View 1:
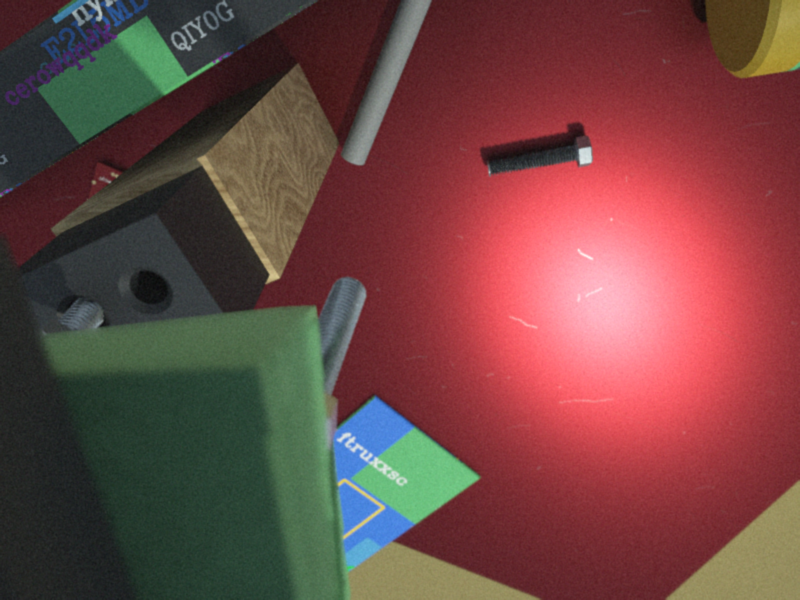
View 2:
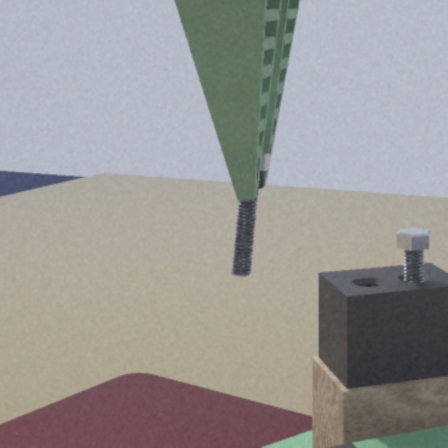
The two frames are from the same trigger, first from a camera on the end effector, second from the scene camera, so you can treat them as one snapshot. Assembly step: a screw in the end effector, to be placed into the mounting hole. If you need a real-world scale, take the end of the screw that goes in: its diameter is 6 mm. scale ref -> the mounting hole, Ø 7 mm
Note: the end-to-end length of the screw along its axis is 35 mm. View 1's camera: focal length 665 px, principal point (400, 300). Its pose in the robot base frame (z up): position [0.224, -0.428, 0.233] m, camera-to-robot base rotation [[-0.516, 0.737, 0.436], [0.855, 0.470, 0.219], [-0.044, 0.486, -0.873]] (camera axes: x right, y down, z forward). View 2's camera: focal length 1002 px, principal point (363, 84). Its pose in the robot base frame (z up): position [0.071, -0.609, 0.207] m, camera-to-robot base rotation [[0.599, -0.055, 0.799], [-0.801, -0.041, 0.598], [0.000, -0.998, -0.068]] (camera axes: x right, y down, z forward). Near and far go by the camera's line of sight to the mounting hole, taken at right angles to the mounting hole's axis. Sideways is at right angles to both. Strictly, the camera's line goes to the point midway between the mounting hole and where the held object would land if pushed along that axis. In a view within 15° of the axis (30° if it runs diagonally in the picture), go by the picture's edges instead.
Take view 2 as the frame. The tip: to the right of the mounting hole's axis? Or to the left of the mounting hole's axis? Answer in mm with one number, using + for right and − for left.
-36.5
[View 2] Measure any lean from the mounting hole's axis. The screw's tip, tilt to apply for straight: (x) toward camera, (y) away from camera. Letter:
y
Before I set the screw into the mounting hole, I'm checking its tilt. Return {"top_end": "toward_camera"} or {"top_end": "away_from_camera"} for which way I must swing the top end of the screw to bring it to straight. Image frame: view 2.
{"top_end": "toward_camera"}
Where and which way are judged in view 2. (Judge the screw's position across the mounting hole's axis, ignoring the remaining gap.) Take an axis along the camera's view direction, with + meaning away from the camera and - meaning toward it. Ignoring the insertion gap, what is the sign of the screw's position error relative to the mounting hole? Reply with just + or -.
+
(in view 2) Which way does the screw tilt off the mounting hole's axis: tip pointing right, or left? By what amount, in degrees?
6 deg left
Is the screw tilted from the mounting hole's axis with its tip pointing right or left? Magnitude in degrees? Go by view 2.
6 deg left
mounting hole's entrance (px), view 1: (145, 291)
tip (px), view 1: (349, 291)
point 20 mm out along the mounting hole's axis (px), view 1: (96, 353)
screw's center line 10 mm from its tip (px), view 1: (336, 323)
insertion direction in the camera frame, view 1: [0.04, -0.49, 0.87]
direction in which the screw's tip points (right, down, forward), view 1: [0.14, -0.52, 0.84]
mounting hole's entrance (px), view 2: (368, 282)
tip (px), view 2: (240, 274)
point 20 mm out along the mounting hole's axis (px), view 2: (368, 213)
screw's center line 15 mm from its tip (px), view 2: (245, 222)
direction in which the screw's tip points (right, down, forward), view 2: [-0.10, 0.99, 0.03]
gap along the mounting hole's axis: 1.8 mm
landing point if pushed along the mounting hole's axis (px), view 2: (240, 280)
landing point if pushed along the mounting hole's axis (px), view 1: (350, 286)
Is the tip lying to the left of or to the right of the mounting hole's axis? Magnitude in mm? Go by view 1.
31.0 mm right
